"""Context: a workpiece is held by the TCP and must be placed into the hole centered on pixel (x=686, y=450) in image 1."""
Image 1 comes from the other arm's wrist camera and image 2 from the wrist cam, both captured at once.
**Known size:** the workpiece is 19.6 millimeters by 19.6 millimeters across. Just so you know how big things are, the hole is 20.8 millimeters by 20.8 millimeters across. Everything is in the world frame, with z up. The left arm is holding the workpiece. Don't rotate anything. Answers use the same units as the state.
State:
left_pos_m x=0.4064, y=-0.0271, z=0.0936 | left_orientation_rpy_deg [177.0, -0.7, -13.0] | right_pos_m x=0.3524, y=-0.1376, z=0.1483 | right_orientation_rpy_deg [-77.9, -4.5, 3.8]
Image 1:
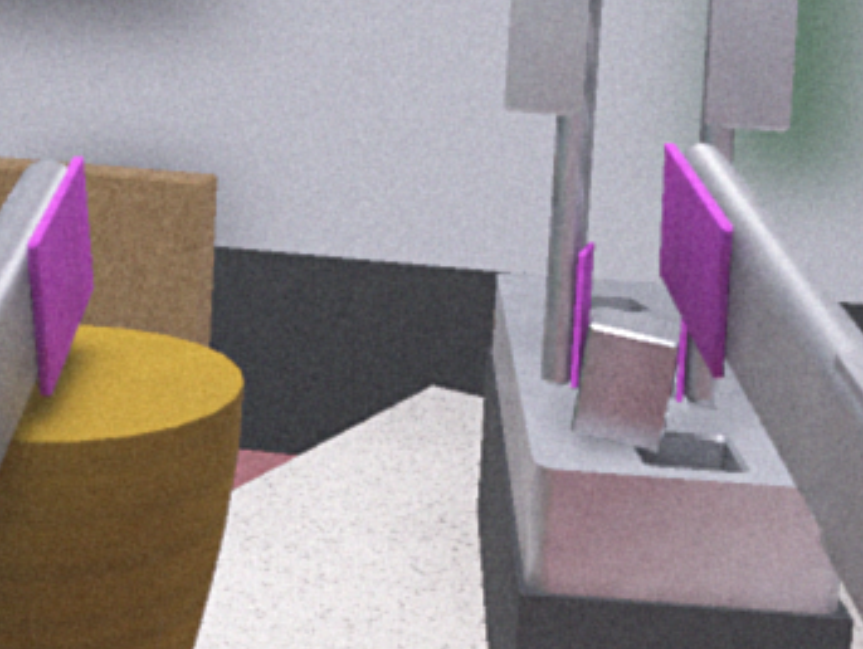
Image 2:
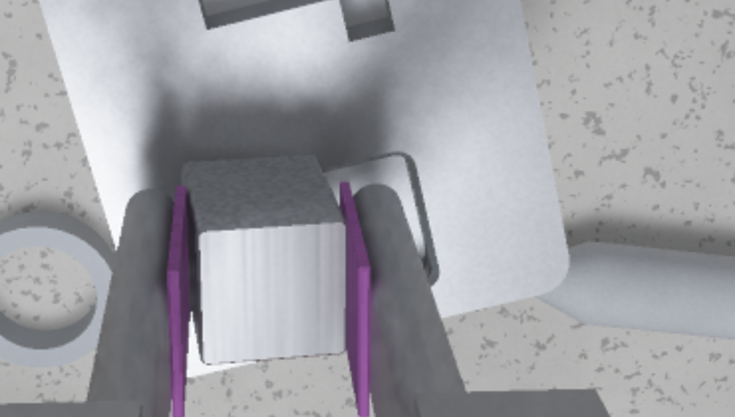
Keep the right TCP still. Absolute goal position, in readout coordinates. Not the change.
x=0.3524, y=-0.1376, z=0.1483
